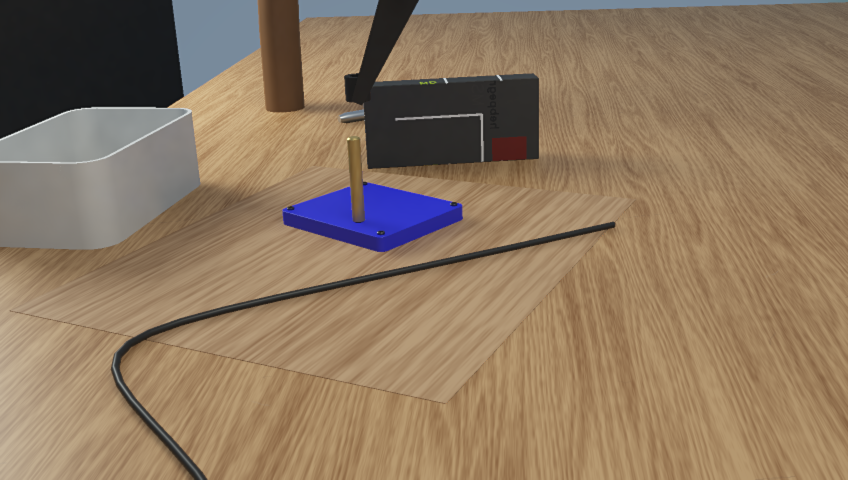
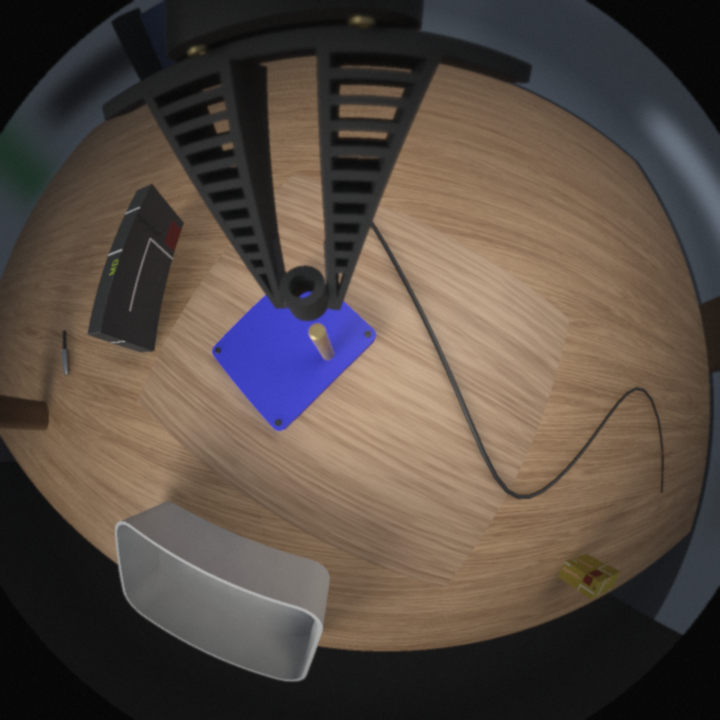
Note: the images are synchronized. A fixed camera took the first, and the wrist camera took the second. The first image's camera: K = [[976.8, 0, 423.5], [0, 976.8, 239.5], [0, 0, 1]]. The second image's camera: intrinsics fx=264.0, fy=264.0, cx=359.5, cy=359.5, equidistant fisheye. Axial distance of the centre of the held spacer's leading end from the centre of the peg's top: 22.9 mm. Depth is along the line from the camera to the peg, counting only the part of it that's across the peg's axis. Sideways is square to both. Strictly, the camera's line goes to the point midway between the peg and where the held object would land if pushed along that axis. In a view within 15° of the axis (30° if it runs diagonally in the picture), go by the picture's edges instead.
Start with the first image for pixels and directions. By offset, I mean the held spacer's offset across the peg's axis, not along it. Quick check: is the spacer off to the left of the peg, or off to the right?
It's off to the right.
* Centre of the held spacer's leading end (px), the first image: (358, 100)
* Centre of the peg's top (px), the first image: (353, 137)
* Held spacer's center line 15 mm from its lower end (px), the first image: (356, 75)
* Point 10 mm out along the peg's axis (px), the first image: (352, 121)
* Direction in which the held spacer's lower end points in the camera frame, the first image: [0.04, 0.94, 0.34]
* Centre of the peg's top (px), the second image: (316, 330)
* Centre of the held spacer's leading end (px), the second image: (308, 302)
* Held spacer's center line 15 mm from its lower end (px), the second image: (301, 285)
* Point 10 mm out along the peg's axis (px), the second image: (313, 324)
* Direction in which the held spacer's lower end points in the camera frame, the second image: [-0.02, 0.18, 0.98]
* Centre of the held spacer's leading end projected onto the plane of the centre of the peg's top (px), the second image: (317, 321)
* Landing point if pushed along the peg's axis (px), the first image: (360, 136)

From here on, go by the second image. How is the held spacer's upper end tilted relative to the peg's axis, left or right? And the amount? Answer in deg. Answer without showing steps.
0 degrees
